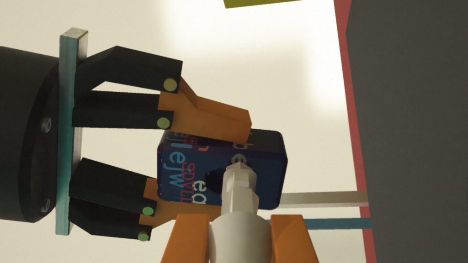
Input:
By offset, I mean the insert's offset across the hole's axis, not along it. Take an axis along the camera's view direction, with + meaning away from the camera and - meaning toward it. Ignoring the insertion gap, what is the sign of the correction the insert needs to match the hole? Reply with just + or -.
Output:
+

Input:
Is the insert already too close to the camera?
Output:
Yes

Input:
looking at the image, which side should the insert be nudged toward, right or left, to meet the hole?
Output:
left

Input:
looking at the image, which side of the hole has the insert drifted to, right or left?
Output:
right
